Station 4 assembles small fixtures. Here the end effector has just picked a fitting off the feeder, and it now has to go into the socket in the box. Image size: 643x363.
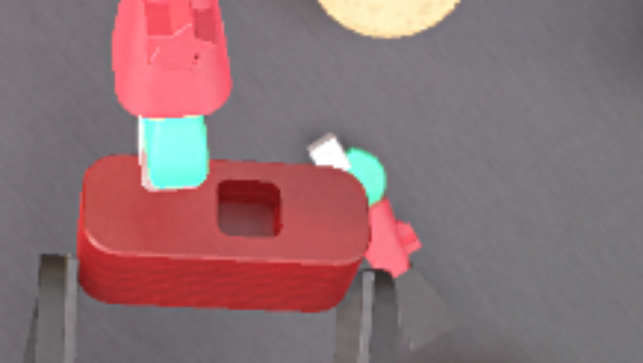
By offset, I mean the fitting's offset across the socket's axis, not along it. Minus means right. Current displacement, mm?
12.2 mm

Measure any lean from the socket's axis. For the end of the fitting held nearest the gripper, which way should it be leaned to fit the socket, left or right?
right

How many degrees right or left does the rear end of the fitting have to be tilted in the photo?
7° right.

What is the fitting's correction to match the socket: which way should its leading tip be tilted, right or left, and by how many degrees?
Left, 7 degrees
